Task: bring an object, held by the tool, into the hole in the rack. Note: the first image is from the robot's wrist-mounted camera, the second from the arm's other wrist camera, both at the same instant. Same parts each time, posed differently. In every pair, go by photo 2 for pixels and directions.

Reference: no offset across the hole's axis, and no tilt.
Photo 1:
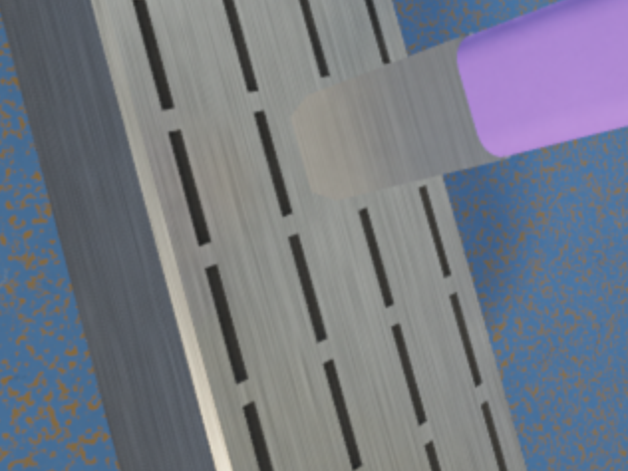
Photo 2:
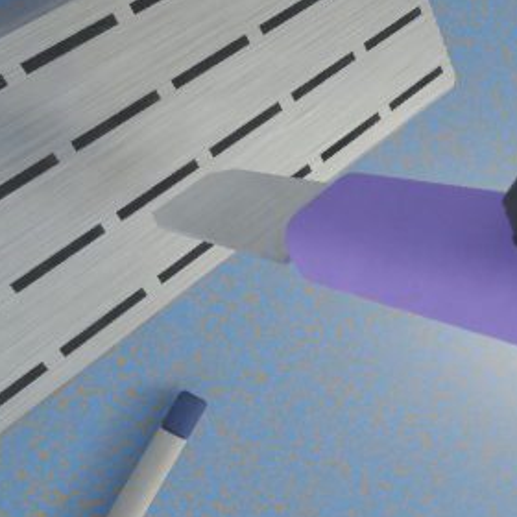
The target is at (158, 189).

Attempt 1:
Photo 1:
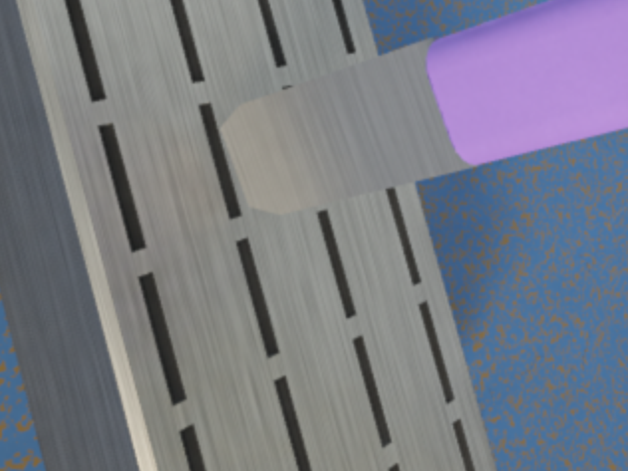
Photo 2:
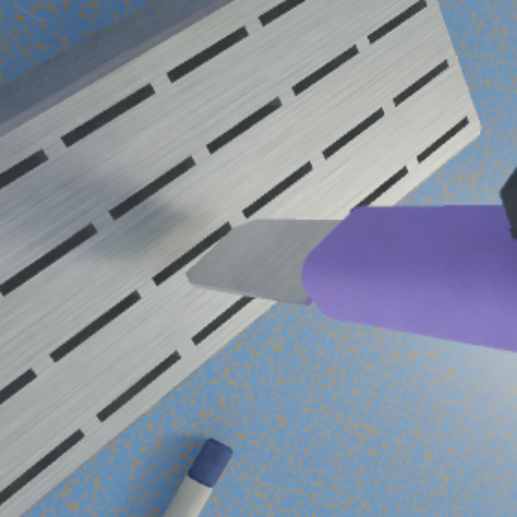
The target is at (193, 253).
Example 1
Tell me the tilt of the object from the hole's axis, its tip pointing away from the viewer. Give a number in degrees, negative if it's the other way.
6
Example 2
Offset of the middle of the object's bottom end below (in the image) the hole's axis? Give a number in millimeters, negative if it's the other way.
-1.7
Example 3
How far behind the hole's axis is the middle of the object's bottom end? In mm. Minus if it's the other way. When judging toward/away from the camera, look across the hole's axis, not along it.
1.4
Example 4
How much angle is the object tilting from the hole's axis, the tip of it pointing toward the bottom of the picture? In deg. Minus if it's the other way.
5
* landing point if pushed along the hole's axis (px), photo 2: (200, 247)

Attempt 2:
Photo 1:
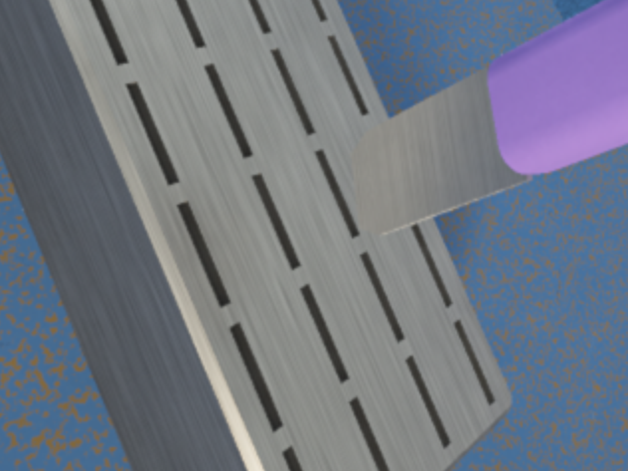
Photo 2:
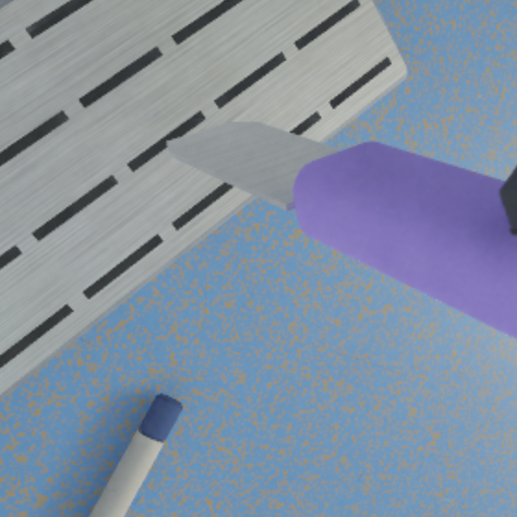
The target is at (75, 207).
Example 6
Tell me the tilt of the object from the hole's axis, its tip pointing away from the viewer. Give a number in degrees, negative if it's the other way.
-7
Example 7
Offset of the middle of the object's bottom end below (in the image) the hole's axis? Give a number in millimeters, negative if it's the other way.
-24.4
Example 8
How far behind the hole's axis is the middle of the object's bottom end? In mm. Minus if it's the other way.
16.3
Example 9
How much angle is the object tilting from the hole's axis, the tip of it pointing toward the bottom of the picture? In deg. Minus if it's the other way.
-6
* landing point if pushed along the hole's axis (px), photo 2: (164, 128)

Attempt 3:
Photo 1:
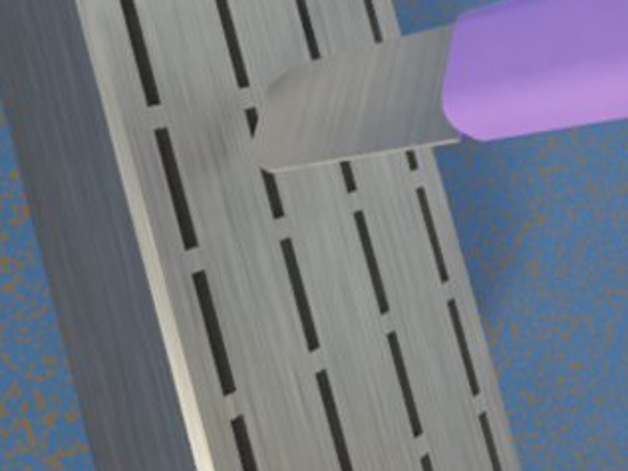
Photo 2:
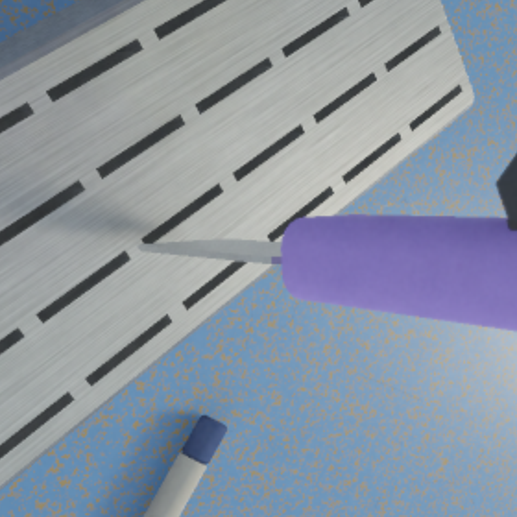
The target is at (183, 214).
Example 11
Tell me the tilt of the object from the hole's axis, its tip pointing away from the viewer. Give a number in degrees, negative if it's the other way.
0
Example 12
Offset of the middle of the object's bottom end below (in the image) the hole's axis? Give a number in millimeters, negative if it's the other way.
7.2
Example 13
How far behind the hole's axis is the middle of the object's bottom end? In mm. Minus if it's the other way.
-4.0
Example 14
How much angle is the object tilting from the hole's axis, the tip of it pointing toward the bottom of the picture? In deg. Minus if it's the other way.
5
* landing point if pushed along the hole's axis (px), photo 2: (160, 240)

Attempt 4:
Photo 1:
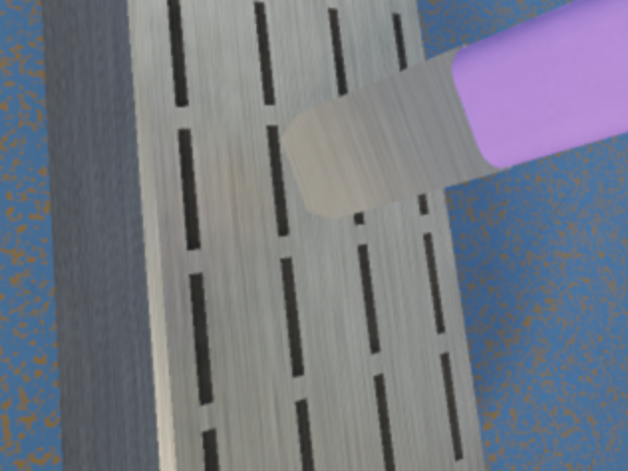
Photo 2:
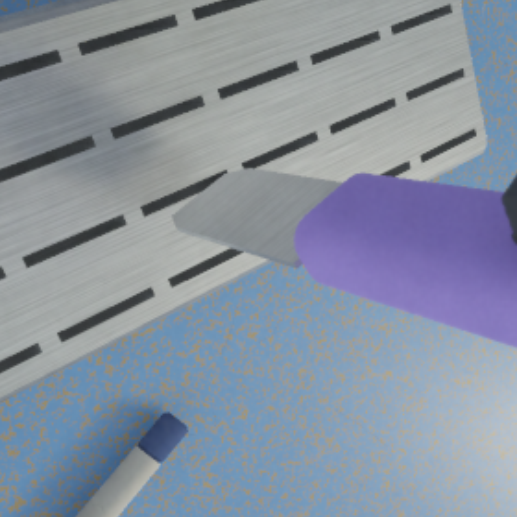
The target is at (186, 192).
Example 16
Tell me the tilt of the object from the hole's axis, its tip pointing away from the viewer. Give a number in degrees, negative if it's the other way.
1
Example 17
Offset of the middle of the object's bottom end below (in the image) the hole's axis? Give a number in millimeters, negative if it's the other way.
0.0
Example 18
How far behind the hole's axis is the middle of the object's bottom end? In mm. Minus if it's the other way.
0.0
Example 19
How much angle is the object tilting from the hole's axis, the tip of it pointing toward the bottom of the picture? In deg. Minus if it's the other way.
0
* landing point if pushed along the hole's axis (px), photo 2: (186, 192)

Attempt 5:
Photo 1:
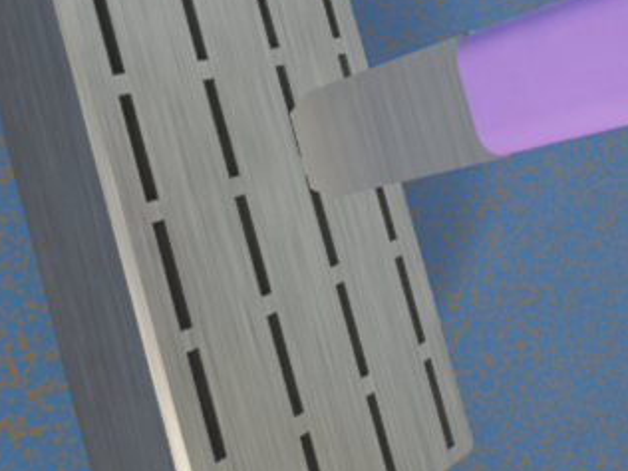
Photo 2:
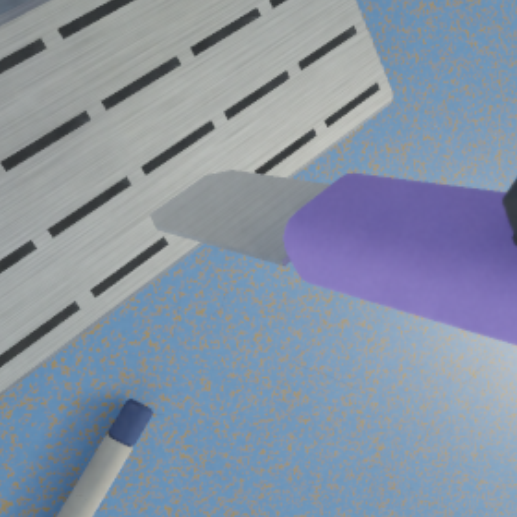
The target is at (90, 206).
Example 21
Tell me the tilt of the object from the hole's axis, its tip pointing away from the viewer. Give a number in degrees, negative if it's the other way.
0
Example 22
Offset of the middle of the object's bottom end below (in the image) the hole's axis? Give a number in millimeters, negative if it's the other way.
-7.4
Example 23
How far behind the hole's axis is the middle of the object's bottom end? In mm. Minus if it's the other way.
7.5
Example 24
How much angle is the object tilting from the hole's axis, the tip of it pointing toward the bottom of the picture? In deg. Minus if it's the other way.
0
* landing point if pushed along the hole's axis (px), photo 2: (125, 184)
